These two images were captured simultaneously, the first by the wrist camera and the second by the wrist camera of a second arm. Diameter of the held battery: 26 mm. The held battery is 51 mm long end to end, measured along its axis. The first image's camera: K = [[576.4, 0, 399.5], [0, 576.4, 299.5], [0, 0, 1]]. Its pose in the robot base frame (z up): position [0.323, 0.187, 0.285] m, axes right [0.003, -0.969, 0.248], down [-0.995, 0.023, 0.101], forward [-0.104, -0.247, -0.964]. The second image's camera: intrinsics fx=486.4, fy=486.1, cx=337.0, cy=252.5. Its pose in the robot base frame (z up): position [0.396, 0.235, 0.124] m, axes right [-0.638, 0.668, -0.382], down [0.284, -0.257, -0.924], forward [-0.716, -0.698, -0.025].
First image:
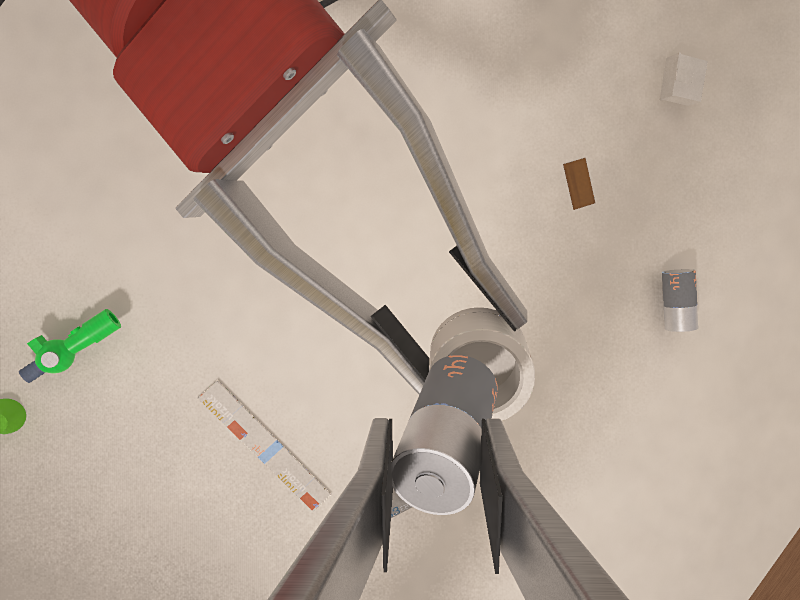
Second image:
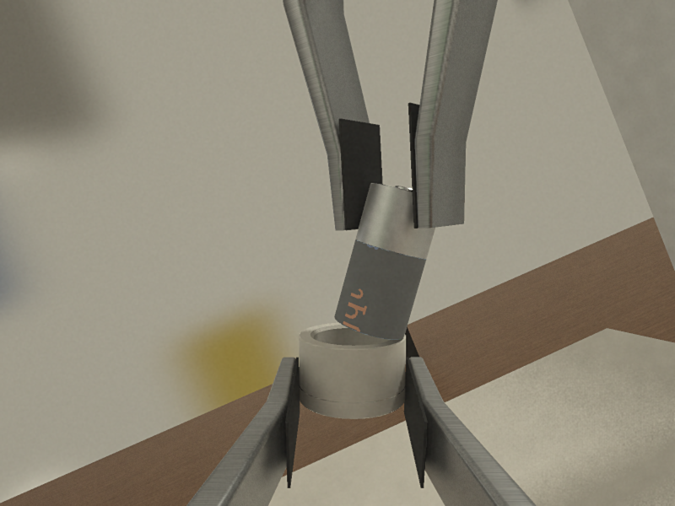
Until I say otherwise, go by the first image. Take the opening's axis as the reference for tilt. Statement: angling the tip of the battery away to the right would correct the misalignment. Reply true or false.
false

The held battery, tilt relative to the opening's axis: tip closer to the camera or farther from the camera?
Closer

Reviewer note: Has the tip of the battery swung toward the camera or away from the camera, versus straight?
The tip has swung 8° toward the camera.

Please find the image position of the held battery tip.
(462, 384)

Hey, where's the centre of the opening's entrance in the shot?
(481, 378)

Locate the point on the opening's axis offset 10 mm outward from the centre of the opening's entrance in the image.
(483, 391)

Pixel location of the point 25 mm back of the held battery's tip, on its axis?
(448, 428)

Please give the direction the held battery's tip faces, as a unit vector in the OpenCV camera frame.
[0.28, -0.46, 0.84]

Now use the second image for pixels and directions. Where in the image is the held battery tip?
(368, 327)

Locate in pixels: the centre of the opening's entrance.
(352, 334)

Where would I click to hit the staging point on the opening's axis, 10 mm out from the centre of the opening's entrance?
(352, 307)

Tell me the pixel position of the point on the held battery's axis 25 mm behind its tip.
(387, 260)

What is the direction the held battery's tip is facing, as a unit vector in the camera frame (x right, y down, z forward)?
[-0.26, 0.96, 0.10]

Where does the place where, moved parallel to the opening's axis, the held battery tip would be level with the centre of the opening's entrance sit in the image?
(368, 336)

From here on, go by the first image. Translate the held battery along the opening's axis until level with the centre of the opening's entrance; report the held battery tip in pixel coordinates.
(462, 379)
